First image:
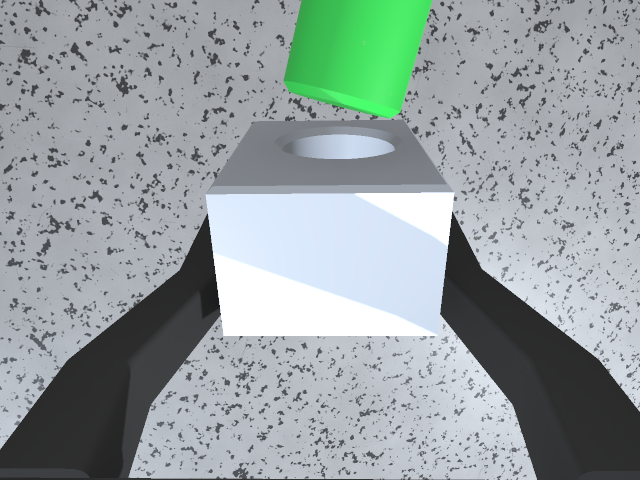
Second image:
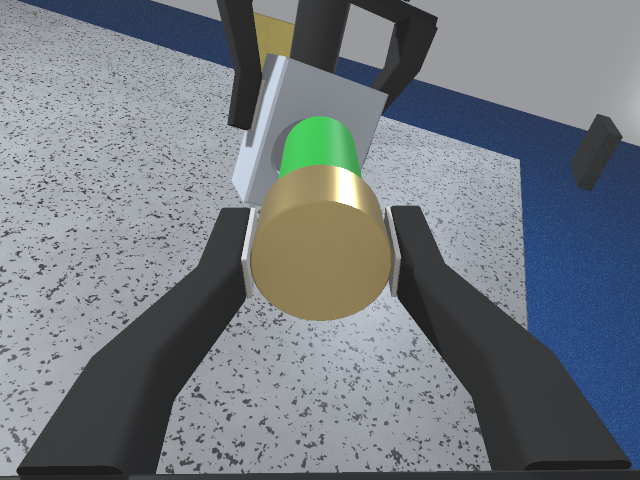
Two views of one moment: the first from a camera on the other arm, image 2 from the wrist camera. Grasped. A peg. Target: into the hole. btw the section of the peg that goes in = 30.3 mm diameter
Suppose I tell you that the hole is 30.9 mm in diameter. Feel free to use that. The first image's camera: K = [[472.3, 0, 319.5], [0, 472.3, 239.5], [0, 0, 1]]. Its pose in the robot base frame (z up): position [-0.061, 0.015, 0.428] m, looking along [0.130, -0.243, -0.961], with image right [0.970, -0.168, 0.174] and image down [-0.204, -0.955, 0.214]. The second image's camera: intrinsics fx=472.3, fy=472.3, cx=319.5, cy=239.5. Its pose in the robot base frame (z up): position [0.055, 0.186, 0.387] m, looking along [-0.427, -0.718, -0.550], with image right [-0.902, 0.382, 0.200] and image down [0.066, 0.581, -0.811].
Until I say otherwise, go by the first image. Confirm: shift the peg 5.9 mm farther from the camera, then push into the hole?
No. Swing the peg's tail end 14.7 degrees left and 12.2 degrees closer to the camera, pivoting on its tip. Then make that move, and slide it straight in.
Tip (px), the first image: (339, 105)
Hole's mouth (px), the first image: (338, 140)
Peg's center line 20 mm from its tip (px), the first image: (361, 21)
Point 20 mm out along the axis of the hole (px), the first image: (338, 63)
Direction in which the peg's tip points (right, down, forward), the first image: [-0.25, 0.94, 0.24]
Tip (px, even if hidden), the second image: (319, 150)
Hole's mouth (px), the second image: (308, 157)
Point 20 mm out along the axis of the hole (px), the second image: (322, 169)
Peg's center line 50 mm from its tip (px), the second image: (320, 199)
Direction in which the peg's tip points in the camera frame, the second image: [0.00, -0.50, 0.87]
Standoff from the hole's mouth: 10.6 mm
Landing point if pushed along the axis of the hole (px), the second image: (312, 145)
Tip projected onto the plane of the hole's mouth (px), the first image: (339, 146)
